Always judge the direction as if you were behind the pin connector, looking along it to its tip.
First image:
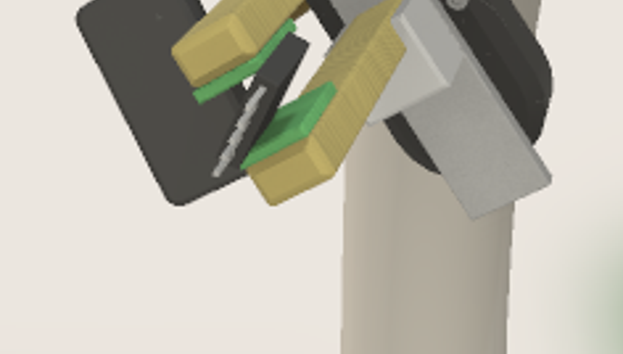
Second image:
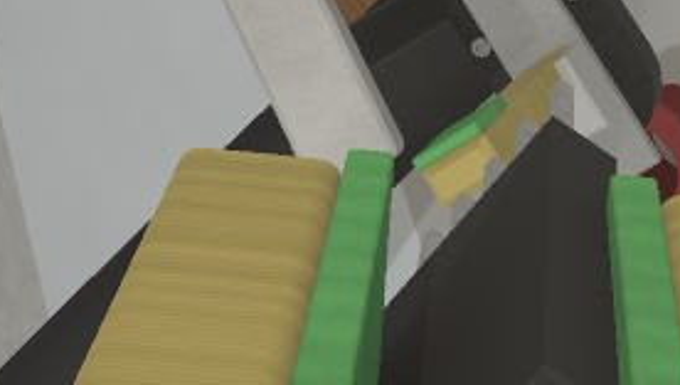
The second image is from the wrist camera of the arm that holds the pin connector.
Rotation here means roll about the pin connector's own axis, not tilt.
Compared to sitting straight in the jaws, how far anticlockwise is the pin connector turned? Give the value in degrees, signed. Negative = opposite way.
-31
